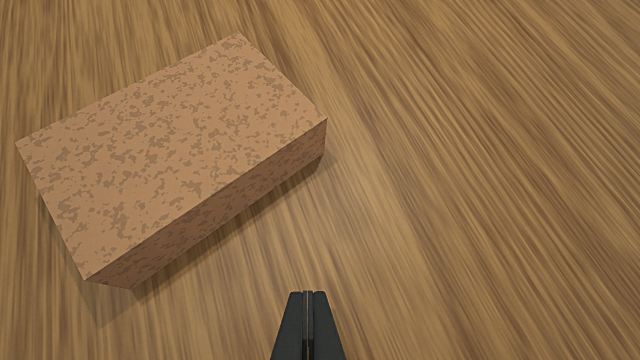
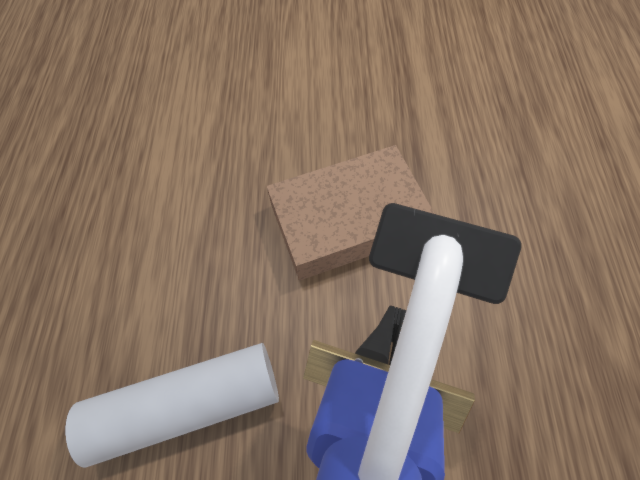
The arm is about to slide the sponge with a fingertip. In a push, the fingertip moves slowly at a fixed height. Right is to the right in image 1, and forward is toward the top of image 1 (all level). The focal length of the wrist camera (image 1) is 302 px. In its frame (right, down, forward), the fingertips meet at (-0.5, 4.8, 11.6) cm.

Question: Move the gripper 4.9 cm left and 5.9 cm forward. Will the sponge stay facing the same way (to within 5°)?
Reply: Yes.

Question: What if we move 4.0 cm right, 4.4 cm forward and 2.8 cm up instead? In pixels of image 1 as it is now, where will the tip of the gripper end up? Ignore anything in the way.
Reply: (419, 170)

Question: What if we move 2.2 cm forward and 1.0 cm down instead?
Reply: (308, 252)
